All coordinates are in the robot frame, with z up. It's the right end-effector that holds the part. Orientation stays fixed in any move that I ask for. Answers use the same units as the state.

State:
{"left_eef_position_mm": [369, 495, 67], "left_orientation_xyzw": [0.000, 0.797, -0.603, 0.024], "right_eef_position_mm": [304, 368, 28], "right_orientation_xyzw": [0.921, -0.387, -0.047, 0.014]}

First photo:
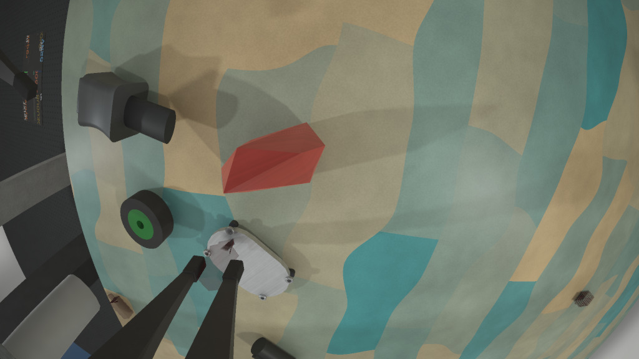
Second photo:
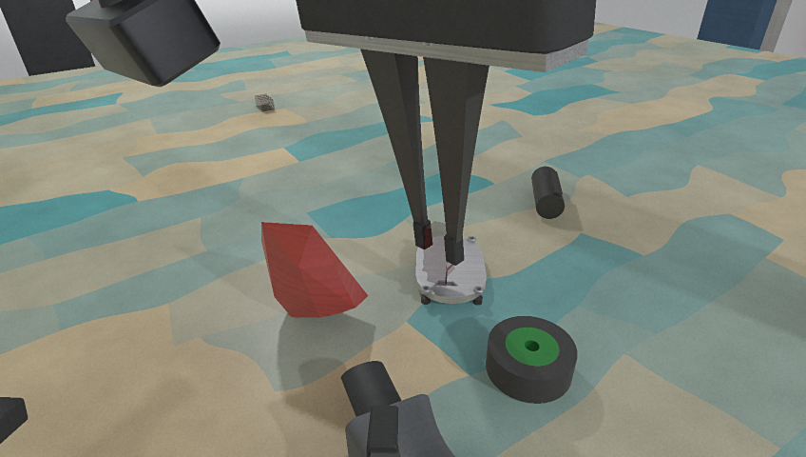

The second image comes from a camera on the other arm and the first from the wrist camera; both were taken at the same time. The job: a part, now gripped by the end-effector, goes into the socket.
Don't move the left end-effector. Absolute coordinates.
[369, 495, 67]
